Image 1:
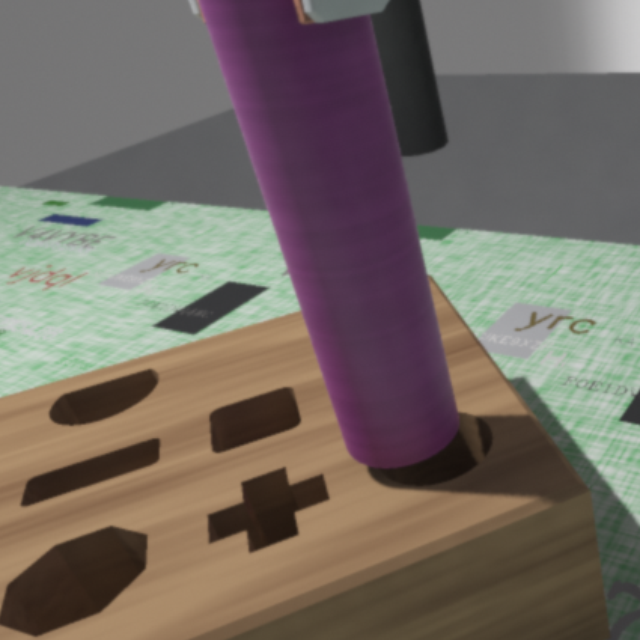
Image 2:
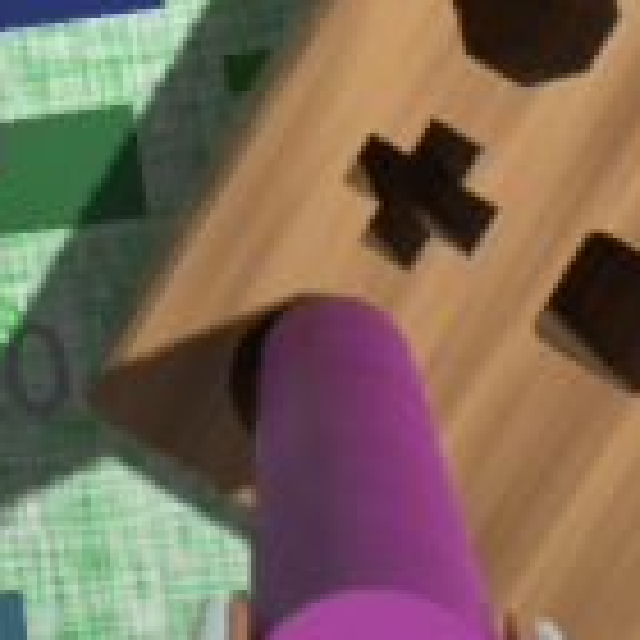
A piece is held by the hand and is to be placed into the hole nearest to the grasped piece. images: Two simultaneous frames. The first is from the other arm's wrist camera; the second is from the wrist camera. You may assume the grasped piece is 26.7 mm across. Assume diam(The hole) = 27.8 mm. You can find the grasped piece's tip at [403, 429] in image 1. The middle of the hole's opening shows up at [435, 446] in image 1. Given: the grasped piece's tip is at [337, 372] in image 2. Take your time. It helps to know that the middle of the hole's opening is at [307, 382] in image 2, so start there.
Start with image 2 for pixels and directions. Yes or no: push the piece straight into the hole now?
No. Shift the piece 5.4 mm to the left and 3.4 mm further from the camera. Then guide it straight in.
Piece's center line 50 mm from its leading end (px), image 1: [349, 234]
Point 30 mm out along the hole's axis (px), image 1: [407, 340]
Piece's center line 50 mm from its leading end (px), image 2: [352, 498]
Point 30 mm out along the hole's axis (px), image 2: [315, 450]
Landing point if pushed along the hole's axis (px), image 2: [334, 360]
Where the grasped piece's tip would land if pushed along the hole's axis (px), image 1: [409, 450]
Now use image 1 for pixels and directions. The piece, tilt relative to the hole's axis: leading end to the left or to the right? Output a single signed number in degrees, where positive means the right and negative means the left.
-1
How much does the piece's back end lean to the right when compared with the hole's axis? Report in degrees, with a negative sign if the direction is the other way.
1
